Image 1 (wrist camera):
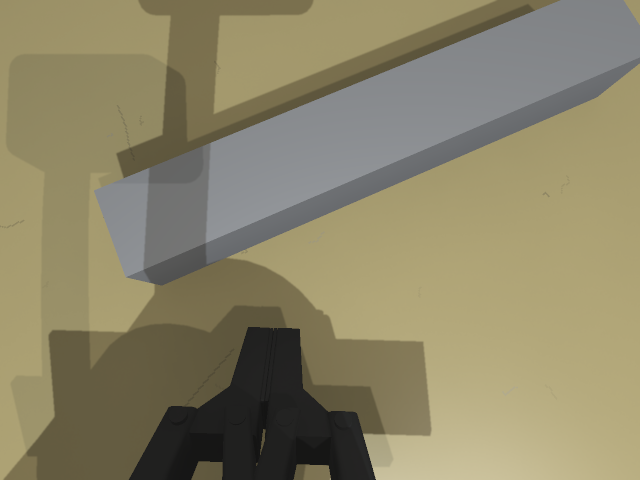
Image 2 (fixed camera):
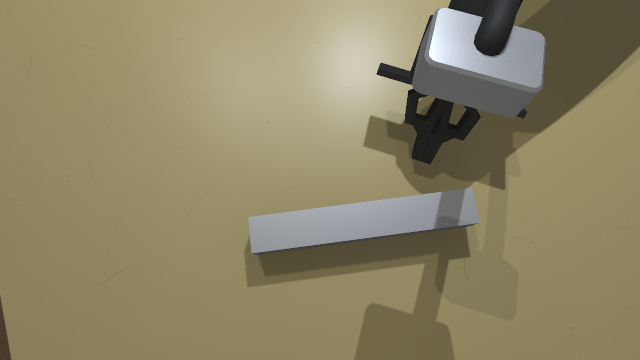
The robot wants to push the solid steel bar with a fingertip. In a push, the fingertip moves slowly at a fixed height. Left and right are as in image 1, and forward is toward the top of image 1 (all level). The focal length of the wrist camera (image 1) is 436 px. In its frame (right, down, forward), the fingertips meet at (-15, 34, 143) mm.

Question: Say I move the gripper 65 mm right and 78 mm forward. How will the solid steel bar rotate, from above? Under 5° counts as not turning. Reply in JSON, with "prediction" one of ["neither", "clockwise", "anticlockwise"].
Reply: {"prediction": "anticlockwise"}

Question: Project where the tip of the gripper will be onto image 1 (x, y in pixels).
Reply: (457, 121)

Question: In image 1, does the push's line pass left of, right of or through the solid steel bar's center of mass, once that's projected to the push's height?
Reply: Right of it
